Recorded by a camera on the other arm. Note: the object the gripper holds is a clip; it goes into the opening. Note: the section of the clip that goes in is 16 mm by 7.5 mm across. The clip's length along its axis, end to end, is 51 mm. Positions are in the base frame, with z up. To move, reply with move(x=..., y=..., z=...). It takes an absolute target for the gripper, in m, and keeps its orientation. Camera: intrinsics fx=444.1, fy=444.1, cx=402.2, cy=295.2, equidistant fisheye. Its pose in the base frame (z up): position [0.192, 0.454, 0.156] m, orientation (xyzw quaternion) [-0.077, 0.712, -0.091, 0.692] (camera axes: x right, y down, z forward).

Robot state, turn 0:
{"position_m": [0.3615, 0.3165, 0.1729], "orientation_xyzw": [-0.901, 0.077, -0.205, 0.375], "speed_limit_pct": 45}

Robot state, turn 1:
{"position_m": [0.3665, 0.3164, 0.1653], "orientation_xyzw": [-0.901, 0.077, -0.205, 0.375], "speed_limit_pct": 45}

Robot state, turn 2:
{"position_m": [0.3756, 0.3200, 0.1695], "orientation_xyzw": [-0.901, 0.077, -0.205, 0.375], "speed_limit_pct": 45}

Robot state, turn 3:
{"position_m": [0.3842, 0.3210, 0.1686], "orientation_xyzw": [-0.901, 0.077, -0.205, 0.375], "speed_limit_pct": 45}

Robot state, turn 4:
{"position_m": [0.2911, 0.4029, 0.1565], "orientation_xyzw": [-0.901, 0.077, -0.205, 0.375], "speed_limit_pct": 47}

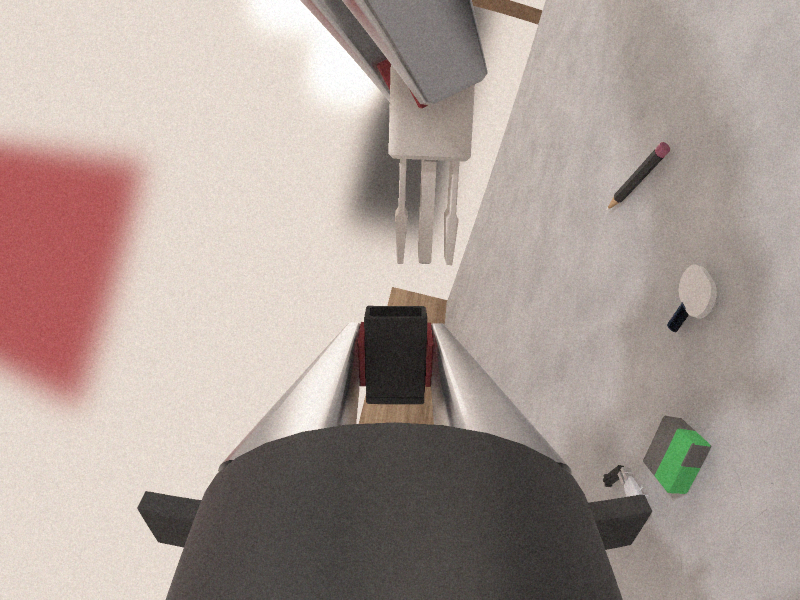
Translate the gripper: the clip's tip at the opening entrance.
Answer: move(x=0.3127, y=0.4185, z=0.1602)

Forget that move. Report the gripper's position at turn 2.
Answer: [0.3756, 0.3200, 0.1695]
